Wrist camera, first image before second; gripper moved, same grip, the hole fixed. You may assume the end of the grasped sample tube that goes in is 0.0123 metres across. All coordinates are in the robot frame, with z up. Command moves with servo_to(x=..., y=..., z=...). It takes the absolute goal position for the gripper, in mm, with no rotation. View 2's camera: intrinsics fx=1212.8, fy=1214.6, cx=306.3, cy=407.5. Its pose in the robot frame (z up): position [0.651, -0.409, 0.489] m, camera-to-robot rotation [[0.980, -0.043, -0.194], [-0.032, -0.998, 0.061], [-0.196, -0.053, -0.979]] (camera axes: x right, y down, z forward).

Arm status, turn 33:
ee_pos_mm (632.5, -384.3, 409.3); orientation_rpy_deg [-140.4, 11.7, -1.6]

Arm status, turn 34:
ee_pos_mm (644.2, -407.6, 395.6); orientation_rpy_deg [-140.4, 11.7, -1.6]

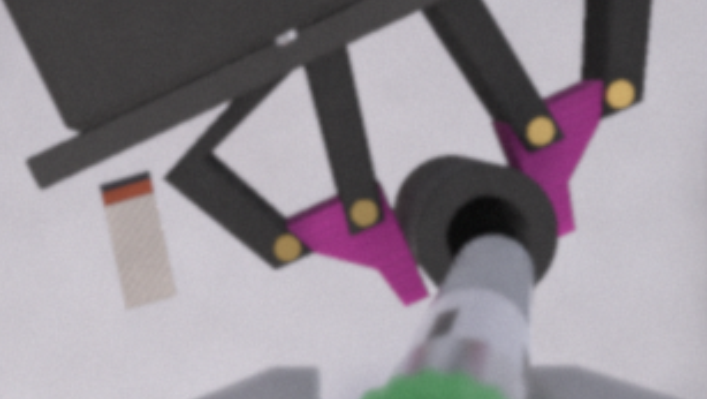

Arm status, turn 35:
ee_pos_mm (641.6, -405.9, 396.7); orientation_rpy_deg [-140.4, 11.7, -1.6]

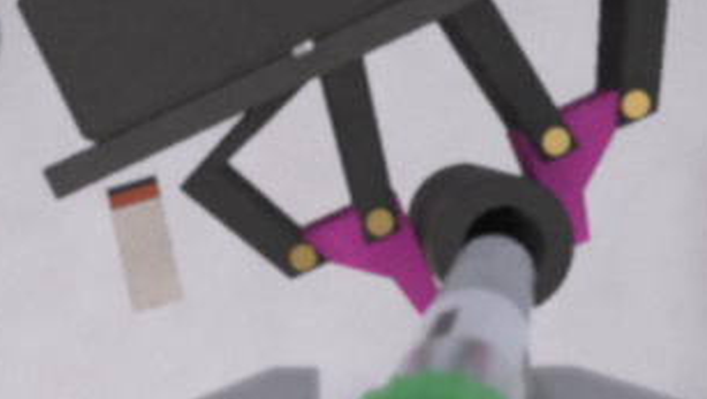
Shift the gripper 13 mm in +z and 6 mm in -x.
servo_to(x=635.6, y=-405.9, z=409.7)
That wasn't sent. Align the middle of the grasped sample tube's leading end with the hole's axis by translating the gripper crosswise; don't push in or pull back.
servo_to(x=647.3, y=-404.3, z=396.1)
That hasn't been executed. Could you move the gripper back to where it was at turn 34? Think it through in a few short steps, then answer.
Now at (641.6, -405.9, 396.7)
Move by (2.6, -1.7, -1.1)
x: 641.6 + 2.6 = 644.2
y: -405.9 - 1.7 = -407.6
z: 396.7 - 1.1 = 395.6
Answer: servo_to(x=644.2, y=-407.6, z=395.6)
